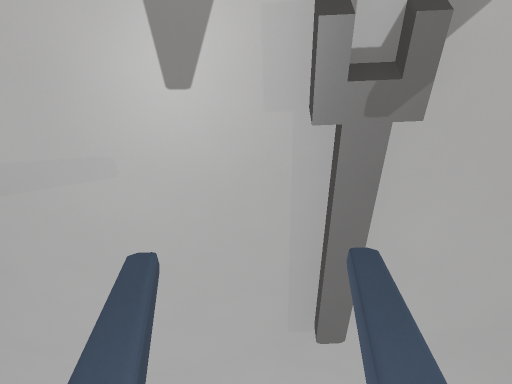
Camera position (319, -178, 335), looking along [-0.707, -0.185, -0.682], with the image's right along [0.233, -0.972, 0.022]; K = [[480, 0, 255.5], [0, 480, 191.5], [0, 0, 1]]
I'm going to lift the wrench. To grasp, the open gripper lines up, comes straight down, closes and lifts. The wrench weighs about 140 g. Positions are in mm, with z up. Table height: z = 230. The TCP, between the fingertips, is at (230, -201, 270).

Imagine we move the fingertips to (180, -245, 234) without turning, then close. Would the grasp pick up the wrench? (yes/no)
yes

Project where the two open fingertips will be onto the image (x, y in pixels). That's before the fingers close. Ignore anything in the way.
(279, 270) and (397, 267)

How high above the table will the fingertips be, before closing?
4 mm

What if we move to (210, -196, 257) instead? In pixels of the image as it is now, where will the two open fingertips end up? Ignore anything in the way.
(138, 259) and (297, 255)
